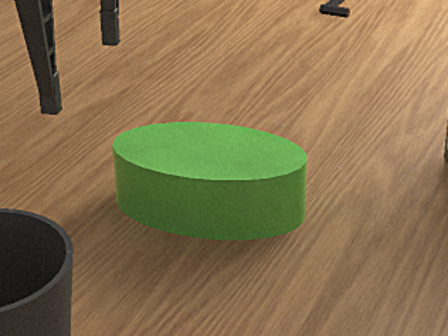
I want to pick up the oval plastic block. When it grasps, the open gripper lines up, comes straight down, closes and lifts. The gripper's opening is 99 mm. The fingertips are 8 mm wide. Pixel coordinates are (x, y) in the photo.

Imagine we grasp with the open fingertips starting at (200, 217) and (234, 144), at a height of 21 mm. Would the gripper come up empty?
No
